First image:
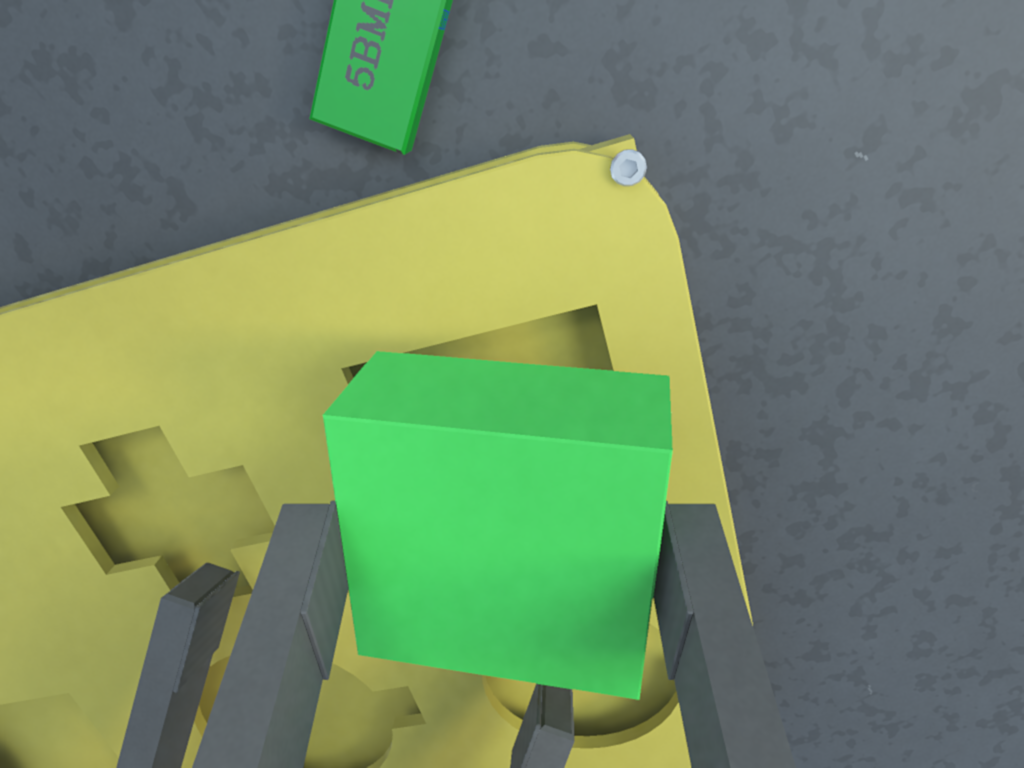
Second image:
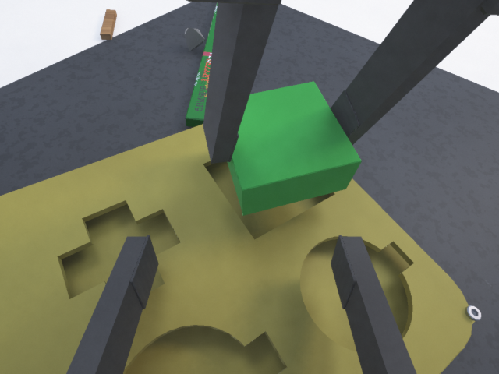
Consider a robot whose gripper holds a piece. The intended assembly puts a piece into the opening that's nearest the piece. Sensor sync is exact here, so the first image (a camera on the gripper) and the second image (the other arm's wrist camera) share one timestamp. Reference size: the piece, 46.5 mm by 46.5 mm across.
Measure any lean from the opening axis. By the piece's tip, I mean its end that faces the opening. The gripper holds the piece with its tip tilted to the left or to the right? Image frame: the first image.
The tip is tilted to the right.
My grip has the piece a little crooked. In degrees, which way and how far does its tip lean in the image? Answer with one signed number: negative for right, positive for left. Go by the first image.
-6°
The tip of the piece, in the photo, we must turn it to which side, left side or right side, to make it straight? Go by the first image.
left
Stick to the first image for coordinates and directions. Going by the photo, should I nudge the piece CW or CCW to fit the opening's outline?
Nudge it 17° CCW.
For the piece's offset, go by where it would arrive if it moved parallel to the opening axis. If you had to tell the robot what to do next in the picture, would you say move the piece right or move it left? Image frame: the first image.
I'd say move it left.
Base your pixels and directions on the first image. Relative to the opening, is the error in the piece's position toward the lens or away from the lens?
Toward the lens
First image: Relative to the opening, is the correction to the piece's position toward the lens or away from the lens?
Away from the lens
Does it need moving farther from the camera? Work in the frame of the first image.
Yes.
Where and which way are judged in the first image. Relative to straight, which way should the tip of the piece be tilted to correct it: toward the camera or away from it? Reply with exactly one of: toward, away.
away
